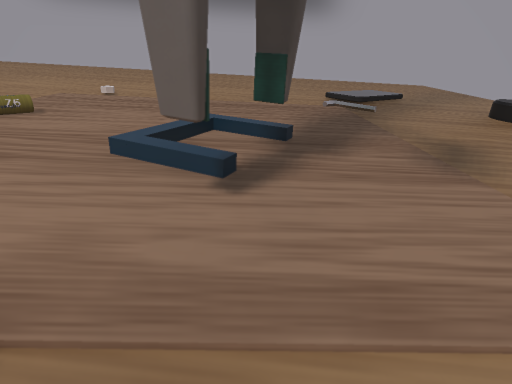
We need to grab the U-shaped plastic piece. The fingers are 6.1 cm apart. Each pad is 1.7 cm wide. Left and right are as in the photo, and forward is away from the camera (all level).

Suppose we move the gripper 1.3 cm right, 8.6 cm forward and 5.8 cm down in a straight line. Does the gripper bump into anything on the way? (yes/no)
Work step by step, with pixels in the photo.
Path of the gripper's tip: (235, 108) to (257, 170)
Height above the table: 3.6 cm to -2.2 cm
After 4.8 cm, a finger hits the U-shaped plastic piece at (226, 158).
Answer: yes
